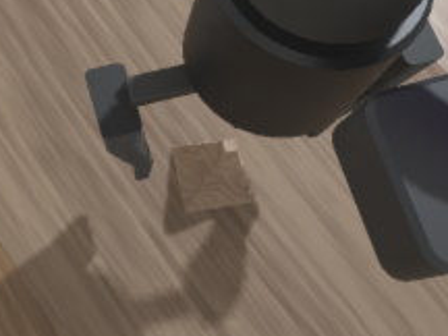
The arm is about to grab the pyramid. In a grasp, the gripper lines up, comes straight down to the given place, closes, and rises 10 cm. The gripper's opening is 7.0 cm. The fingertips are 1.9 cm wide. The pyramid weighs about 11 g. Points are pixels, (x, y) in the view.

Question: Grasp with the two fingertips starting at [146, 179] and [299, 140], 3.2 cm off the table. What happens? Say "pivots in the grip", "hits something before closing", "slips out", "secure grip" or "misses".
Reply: secure grip
